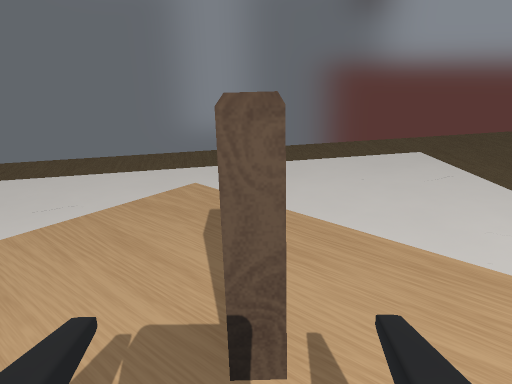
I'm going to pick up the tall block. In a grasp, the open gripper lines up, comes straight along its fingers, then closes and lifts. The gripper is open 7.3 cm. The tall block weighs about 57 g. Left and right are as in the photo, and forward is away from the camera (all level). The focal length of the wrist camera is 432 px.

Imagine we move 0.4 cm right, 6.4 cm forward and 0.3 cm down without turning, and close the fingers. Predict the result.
It's held firmly, and lifts cleanly.

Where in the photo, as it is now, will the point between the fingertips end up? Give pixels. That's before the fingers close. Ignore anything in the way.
(251, 232)

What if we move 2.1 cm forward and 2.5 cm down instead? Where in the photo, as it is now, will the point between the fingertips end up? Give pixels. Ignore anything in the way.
(240, 347)

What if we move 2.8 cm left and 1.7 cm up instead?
(120, 265)

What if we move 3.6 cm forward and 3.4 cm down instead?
(243, 340)

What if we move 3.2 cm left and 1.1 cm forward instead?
(123, 301)

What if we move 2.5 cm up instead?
(230, 231)

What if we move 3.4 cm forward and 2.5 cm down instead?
(242, 324)

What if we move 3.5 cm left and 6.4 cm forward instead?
(155, 228)
